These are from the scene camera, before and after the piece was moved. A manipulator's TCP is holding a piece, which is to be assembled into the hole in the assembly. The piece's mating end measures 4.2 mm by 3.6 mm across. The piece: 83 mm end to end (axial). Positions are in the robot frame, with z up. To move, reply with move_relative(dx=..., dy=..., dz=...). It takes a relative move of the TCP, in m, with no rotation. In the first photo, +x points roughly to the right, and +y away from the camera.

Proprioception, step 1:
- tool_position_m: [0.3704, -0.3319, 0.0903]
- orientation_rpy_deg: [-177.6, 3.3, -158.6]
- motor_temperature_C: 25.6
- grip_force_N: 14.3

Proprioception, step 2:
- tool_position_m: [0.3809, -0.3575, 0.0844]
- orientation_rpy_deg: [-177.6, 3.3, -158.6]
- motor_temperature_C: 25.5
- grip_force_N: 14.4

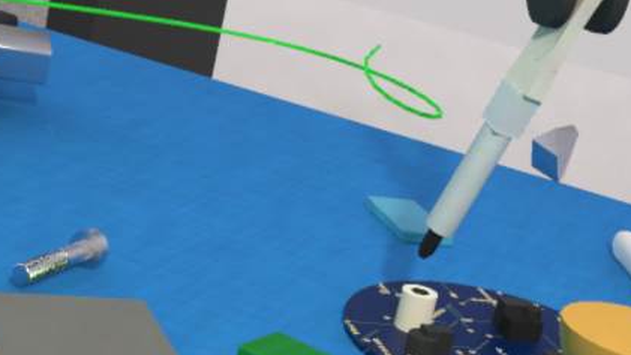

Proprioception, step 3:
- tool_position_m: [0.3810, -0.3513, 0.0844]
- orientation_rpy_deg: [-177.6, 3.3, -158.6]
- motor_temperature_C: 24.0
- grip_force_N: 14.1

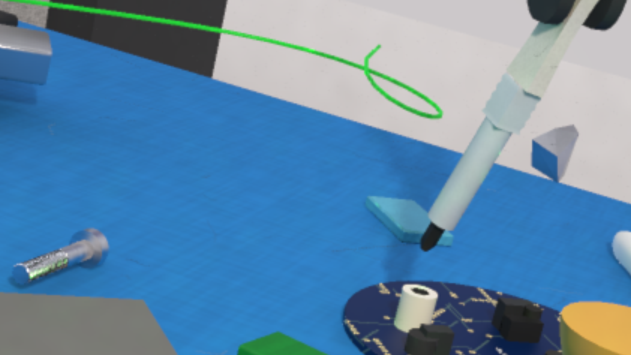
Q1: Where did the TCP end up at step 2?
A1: [0.3809, -0.3575, 0.0844]
